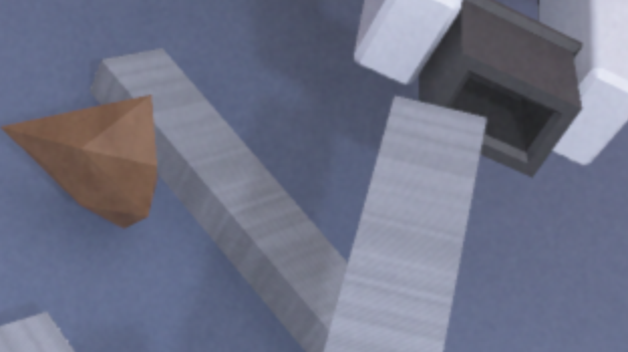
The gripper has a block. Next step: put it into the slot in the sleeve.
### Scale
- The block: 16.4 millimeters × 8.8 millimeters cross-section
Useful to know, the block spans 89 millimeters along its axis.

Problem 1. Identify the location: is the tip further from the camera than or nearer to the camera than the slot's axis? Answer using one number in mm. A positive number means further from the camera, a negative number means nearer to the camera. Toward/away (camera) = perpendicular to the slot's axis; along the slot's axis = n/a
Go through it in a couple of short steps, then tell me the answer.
Tip at x=436, y=124, slot at x=499, y=118
Gap along the axis ≈ 9.0 mm
Pushed straight in, it lands at x=436, y=97
Its miss has a component of 23.8 px nearer to the camera
Scale that way ≈ 4.7 px/mm
Offset = 23.8 / 4.7 = 5.1 mm
Answer: -5.1
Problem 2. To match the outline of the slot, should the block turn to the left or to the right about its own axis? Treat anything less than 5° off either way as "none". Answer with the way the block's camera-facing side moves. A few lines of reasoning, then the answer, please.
Across its tip, its midline runs from x=393, y=114 to x=478, y=134
Matched to the slot, that would run from x=397, y=105 to x=474, y=143
So it's rolled about 16° to the left
Answer: Right
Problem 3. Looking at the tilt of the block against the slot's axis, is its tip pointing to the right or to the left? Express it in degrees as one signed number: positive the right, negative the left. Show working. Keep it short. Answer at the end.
Tip at x=436, y=124
50 mm back along its center line: x=386, y=337
If it were straight, that would be at x=434, y=315
The difference has a component of 50.4 px to the left
At about 6.86 px/mm, that's 50.4 / 6.86 = 7.3 mm
Its rear end leans asin(7.3 / 50) = 8° that way, so its tip points to the right
Answer: 8
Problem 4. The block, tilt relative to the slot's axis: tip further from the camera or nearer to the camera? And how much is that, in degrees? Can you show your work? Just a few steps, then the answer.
Tip at x=436, y=124
50 mm back along its center line: x=386, y=337
If it were straight, that would be at x=434, y=315
The difference has a component of 24.1 px further from the camera
At about 5.02 px/mm, that's 24.1 / 5.02 = 4.8 mm
Its rear end leans asin(4.8 / 50) = 6° that way, so its tip points nearer to the camera
Answer: 6° nearer
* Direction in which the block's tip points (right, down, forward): [0.18, -0.74, 0.64]
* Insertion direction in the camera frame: [0.04, -0.68, 0.73]
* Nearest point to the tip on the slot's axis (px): x=501, y=145
